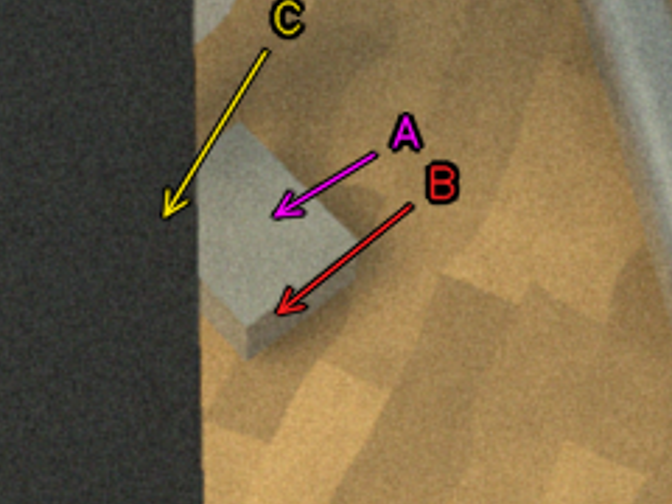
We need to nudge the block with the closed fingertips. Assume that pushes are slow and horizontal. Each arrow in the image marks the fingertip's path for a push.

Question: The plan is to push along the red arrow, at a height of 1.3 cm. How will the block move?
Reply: It slides, and turns clockwise by about 45° (seen from above).
